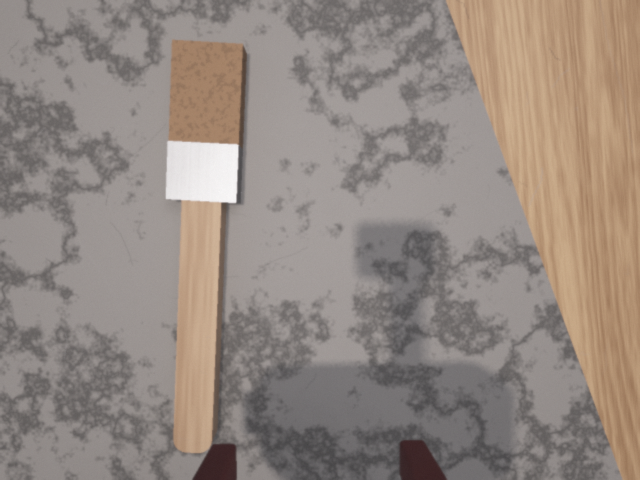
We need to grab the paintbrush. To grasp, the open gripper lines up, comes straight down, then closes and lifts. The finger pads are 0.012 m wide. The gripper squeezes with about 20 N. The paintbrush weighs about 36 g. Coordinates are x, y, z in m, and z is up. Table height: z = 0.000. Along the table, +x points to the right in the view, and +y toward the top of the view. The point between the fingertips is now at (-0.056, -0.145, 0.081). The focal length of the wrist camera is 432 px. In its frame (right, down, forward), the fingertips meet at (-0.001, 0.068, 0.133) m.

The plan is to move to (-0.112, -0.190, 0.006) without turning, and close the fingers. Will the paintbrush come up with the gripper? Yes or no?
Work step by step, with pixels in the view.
Open fingertips: (150, 465) and (254, 463)
Their height above the table: 0.006 m
Way in: clear.
Between the pads: nothing. They close 0.003 m to the side of it.
Answer: No

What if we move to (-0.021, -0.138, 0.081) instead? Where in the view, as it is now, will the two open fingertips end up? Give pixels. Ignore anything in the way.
(353, 437) and (515, 434)

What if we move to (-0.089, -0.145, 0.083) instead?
(128, 465) and (293, 462)

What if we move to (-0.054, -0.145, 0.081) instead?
(244, 462) and (407, 459)

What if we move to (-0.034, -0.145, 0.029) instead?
(312, 392) and (428, 390)

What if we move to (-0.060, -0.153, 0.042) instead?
(244, 426) and (370, 424)

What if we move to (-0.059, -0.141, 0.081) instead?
(228, 446) and (391, 443)
